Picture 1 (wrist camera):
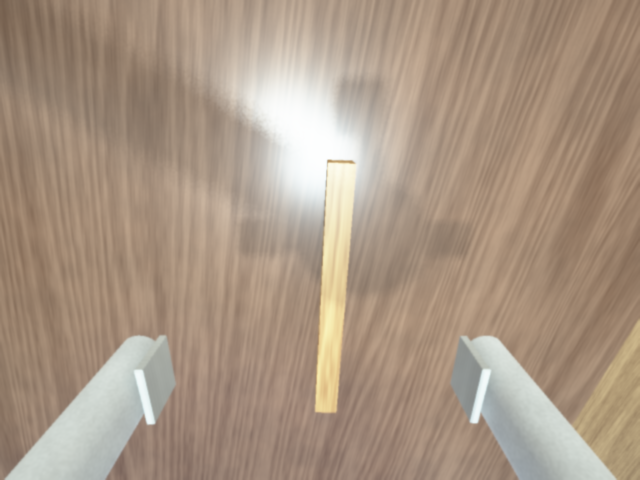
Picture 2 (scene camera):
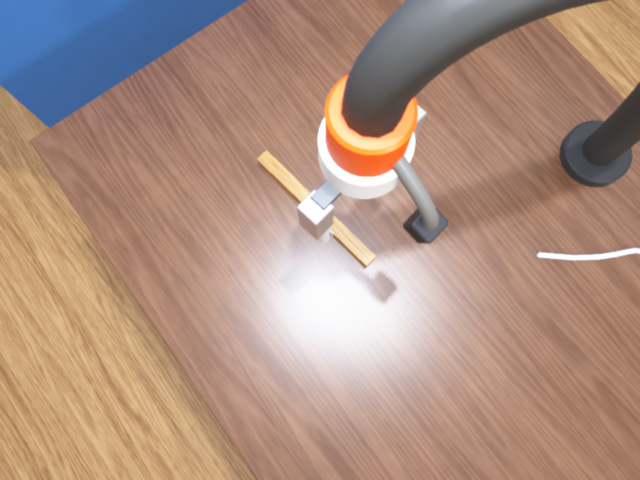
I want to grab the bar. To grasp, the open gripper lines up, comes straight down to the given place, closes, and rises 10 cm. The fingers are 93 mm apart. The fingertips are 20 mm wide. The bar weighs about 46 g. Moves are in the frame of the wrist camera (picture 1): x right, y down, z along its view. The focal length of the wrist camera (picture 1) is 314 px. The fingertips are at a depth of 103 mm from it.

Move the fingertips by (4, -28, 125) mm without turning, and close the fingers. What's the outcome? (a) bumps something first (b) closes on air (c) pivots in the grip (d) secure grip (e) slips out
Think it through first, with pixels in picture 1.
Open fingertips: (258, 254) and (386, 255)
Their height above the table: 8 mm
Way in: clear.
The fingers overlap it by 14 mm from their tips.
Width at the pads: 17 mm
Once gripped, the pads press on it head-on.
Weight: about 46 g
Center of mass: (331, 299), 35 mm horizontally from the middle of where it's gripped
The pads can hold that.
Answer: d
